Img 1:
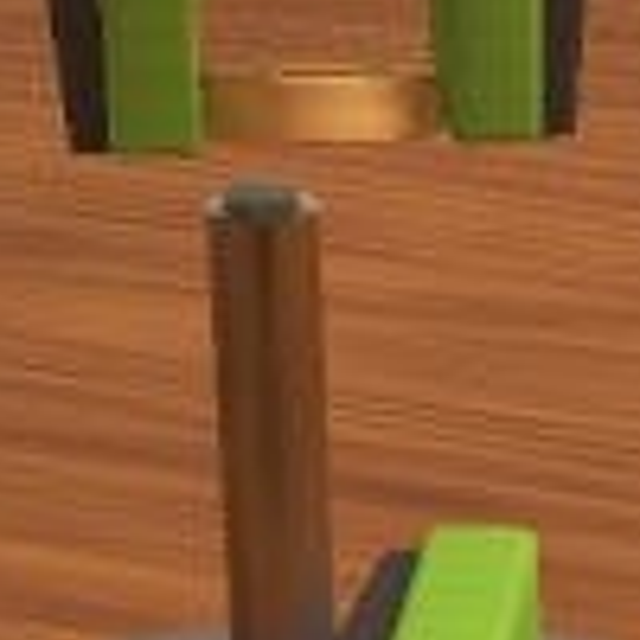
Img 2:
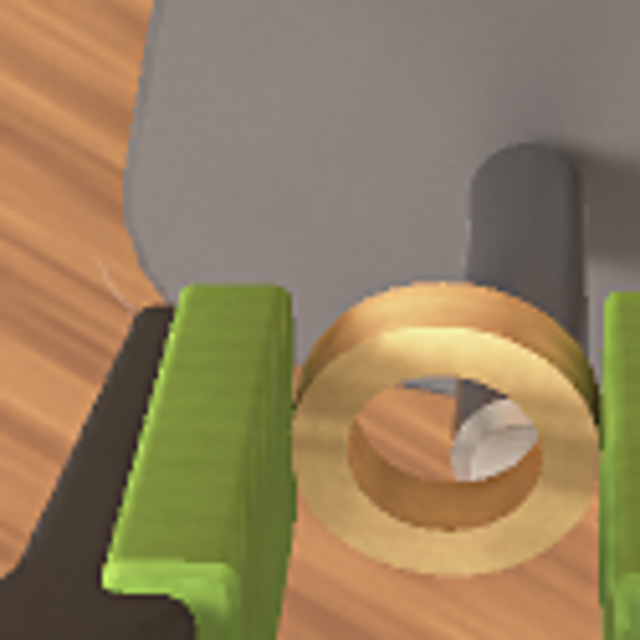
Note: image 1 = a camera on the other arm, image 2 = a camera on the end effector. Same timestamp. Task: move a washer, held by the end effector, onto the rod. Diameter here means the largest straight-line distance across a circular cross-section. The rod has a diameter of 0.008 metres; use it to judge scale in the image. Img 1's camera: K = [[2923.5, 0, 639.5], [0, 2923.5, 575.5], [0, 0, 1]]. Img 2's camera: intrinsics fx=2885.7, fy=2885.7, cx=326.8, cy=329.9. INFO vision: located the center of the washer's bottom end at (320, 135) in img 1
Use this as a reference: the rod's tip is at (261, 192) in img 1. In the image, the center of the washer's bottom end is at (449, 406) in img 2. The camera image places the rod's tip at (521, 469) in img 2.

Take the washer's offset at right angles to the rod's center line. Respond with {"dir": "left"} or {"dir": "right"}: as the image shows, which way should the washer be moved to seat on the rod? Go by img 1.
{"dir": "left"}
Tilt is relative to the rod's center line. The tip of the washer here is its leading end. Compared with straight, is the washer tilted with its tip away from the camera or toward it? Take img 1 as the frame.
It's tilted with its tip toward the camera.
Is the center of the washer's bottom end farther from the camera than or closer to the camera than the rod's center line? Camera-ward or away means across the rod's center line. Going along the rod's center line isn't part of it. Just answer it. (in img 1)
Closer
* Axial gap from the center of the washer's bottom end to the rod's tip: 5.6 mm
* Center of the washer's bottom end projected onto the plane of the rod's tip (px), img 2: (452, 360)
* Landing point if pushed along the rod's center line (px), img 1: (324, 215)
